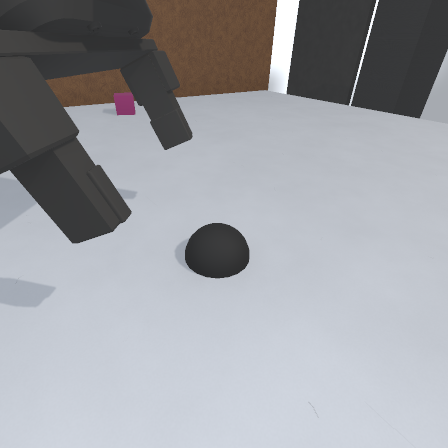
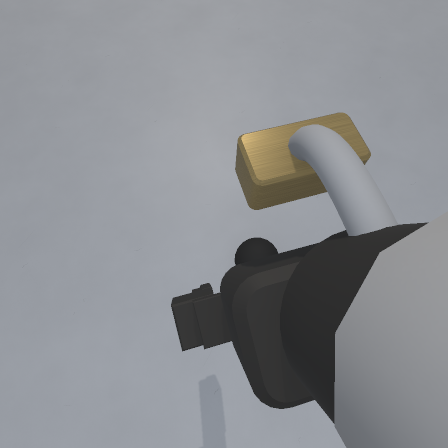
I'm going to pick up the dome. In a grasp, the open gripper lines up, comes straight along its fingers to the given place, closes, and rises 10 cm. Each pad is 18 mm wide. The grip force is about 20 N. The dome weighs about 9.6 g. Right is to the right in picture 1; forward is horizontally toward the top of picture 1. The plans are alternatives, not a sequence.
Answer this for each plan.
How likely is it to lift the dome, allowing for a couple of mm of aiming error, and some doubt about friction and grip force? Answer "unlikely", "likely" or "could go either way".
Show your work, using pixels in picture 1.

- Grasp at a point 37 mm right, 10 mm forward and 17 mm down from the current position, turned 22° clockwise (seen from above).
Open fingertips: [174, 232] and [254, 168]
Their height above the table: 34 mm
Way in: clear.
Between the pads: nothing. They close 14 mm short of it.
Answer: unlikely

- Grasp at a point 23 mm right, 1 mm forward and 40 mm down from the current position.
Open fingertips: [179, 292] and [212, 198]
Their height above the table: 11 mm
Way in: clear.
The fingers overlap it by 5 mm from their tips.
They meet a corner or a slope.
That's too steep for friction to hold.
Answer: unlikely
